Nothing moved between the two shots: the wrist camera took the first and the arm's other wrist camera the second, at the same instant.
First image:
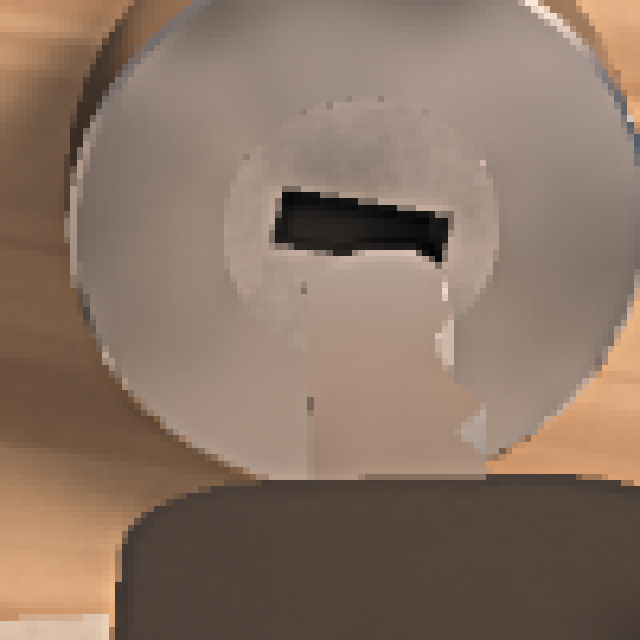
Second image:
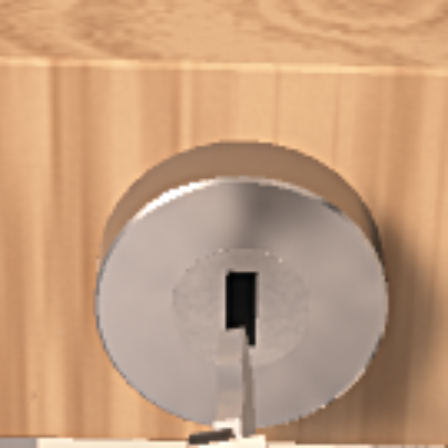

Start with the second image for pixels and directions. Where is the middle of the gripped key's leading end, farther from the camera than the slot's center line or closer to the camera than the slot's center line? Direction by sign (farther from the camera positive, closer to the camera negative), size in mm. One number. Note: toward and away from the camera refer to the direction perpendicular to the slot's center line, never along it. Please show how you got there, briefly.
The second image: tip at (234, 339), slot at (241, 309)
The first image: tip at (387, 272), slot at (361, 229)
Let g be the gap along the axis, d the offset away from the second image's camera, and s the offset to the right in the second image
s ≈ -0.7 mm
In the second image it looks 2.9 mm out along the axis: 0.51 g + 0.86 d = 2.9
In the first image it looks 0.9 mm across the axis (right is positive): -0.94 d - 0.33 s = 0.9
Solving: g = 6.9 mm, d = -0.7 mm
Answer: -0.7
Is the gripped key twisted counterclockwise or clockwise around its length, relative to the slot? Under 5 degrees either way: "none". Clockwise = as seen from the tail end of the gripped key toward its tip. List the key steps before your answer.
Across its tip, its midline runs from (222, 341) to (246, 337)
Matched to the slot, that would run from (222, 338) to (246, 339)
So it's rolled about 13° counterclockwise
Answer: counterclockwise
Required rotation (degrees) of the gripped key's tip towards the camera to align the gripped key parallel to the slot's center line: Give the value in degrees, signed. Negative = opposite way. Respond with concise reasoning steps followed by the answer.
If it were straight, the gripped key would be seen about 32° from end-on
It's seen about 34° from end-on
Its tail end leans 34 - 32 = 2° farther from the camera, so its tip points closer to the camera
Answer: -2
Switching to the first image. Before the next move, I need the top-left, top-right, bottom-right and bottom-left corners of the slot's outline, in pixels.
(282, 186), (453, 215), (440, 272), (270, 243)
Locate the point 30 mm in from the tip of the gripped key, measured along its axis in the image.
(409, 545)
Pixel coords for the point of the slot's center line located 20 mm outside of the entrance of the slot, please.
(390, 394)
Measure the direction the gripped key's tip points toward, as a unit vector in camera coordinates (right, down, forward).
[-0.04, -0.27, 0.96]
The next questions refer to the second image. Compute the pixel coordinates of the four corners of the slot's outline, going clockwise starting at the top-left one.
(226, 270), (258, 271), (255, 346), (224, 346)
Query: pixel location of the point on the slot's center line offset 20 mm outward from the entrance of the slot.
(241, 419)
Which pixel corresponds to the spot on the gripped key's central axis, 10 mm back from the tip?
(234, 398)
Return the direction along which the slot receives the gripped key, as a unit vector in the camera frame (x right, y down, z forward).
[0.00, -0.51, 0.86]
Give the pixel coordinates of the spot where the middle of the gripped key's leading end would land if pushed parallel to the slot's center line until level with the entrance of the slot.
(234, 303)
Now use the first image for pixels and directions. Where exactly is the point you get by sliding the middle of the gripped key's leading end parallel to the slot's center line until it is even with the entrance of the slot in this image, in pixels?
(377, 219)
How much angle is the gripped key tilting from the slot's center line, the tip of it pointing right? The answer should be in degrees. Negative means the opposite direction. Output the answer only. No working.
2
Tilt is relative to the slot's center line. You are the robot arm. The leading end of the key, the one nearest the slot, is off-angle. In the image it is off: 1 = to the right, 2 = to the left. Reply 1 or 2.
1
